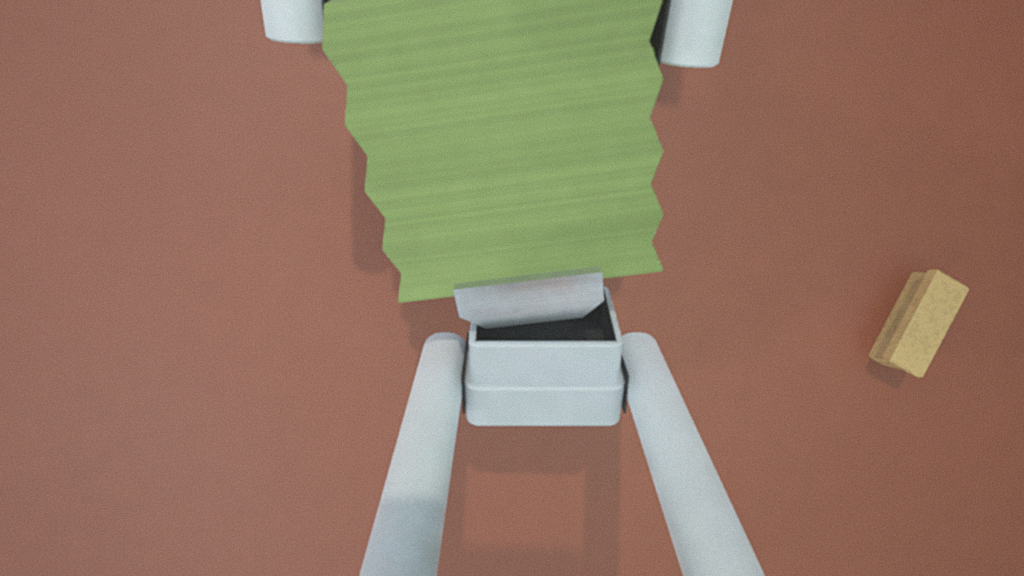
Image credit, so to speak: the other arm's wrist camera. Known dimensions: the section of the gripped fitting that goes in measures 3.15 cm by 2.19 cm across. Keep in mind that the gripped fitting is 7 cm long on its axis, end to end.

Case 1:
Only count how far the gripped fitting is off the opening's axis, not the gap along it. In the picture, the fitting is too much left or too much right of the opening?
Too much left
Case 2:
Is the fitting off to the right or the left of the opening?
It's off to the left.
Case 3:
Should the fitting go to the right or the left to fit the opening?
It should go to the right.
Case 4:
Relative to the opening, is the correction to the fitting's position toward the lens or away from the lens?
Away from the lens
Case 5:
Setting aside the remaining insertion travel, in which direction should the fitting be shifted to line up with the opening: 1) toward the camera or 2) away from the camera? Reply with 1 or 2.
2
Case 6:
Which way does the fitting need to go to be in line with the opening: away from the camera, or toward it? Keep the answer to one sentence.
It needs to go away from the camera.
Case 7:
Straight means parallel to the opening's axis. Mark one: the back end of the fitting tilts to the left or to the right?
left
